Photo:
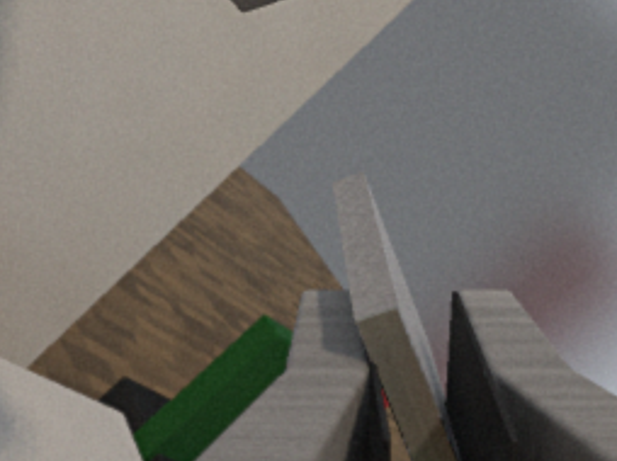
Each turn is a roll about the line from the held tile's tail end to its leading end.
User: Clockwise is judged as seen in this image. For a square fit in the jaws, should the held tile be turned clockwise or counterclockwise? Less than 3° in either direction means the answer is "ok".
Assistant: Clockwise
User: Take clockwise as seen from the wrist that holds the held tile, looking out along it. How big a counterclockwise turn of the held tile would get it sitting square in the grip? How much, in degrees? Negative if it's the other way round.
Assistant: -21
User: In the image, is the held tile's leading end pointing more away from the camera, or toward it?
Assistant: Away
